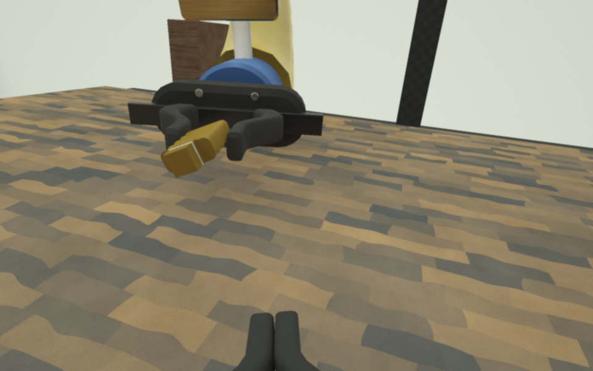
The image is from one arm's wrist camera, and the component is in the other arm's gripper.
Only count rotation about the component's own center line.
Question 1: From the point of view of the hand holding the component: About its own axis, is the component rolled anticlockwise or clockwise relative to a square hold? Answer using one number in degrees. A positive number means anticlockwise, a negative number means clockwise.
-23.2
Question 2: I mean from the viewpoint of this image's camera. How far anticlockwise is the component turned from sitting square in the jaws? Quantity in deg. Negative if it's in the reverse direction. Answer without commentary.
23.2
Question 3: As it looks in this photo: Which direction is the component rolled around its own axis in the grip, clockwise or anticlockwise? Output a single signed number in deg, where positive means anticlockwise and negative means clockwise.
23.2
